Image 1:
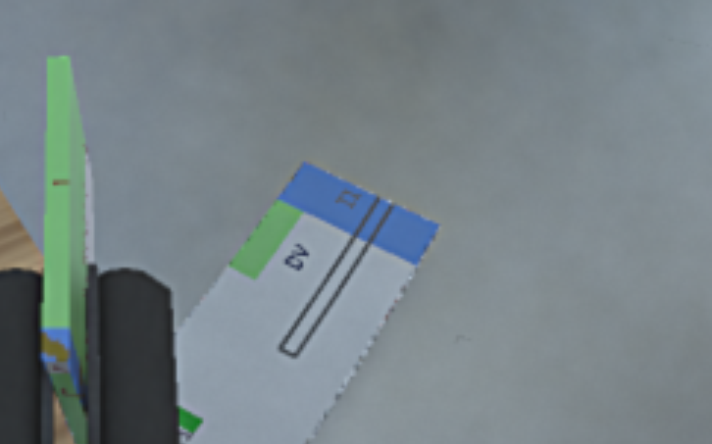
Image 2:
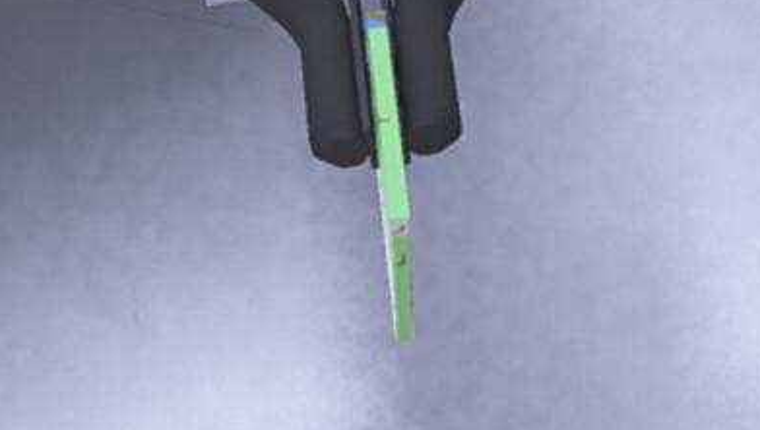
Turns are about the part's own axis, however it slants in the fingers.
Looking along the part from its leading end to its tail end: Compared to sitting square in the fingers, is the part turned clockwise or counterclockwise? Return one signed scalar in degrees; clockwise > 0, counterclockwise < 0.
6
